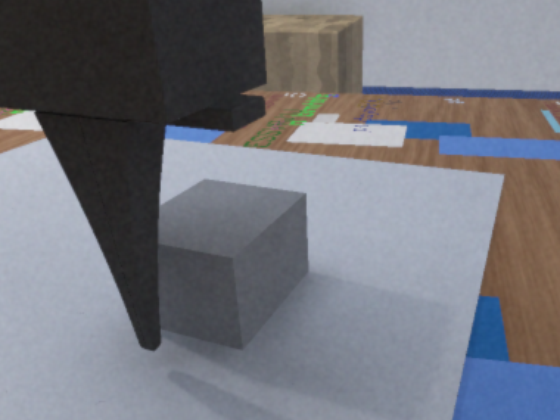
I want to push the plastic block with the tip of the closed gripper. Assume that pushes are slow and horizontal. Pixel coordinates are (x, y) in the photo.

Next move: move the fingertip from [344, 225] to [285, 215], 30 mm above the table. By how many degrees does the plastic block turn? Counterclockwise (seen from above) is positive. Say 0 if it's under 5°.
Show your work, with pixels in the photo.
In the photo, it goes mostly left.
The center of mass is at [221, 255]. Projected to the push's height, it's at [219, 238].
The push's line passes above the center of mass.
Pushing left, above the center of mass, turns it counterclockwise.
Answer: 14
